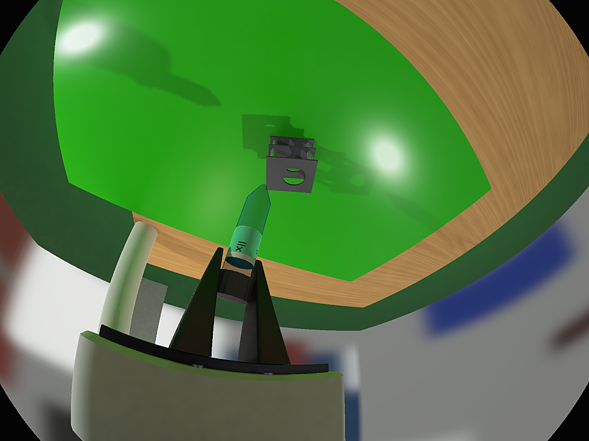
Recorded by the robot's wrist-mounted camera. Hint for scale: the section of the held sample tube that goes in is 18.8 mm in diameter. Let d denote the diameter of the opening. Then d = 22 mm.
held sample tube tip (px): [263, 185]
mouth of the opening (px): [294, 176]
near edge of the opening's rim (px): [295, 167]
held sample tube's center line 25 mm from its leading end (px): [255, 210]
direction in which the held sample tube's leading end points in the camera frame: [0.16, -0.81, 0.56]
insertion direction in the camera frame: [0.00, -0.77, 0.64]
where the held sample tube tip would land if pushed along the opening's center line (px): [267, 163]
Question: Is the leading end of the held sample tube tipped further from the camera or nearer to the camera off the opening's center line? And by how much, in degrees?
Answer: 6° nearer
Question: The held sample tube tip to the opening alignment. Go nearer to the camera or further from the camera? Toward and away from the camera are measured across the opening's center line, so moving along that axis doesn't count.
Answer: further
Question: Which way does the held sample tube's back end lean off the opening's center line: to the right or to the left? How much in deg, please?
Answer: 8° left
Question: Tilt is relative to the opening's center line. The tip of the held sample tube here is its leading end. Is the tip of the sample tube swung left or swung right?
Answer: It's swung right.
